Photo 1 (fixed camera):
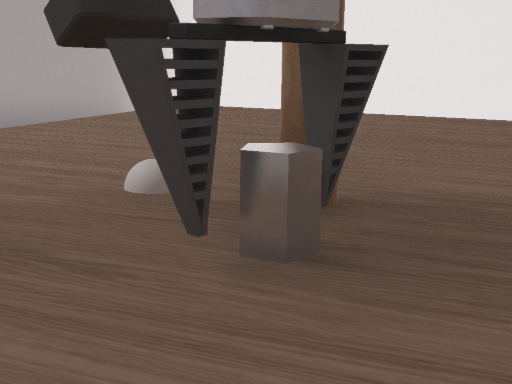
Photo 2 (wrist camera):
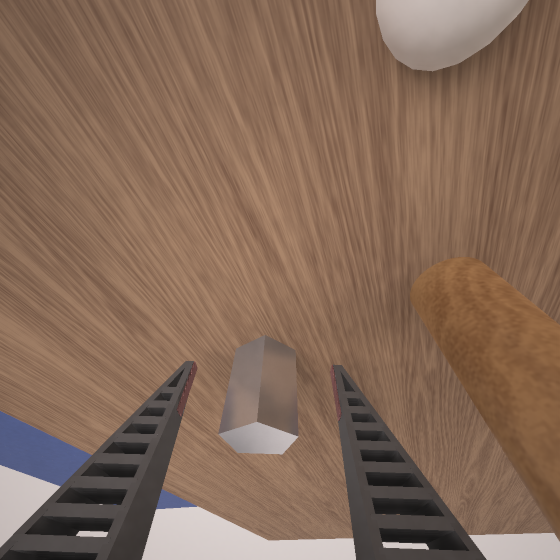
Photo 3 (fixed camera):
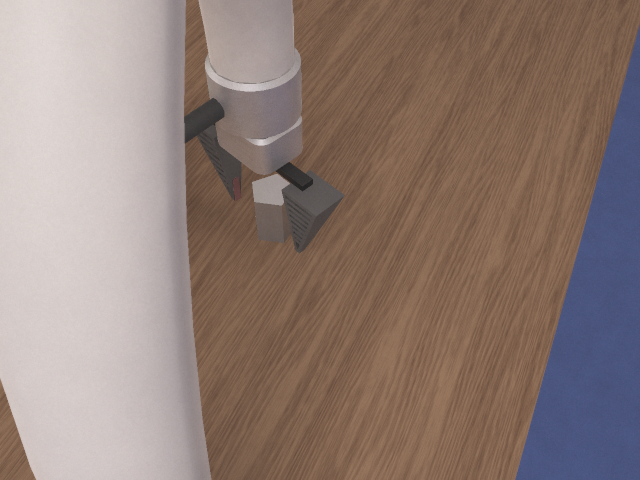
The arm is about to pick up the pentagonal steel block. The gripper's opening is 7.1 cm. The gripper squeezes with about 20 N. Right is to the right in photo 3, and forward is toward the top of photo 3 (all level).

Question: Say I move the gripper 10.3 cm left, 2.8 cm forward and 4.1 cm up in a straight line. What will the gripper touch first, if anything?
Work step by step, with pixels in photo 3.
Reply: Path of the gripper's tip: (267, 222) to (133, 160)
Height above the table: 1.3 cm to 5.4 cm
After 3.1 cm, a finger hits the cylinder at (154, 103).
Answer: The cylinder
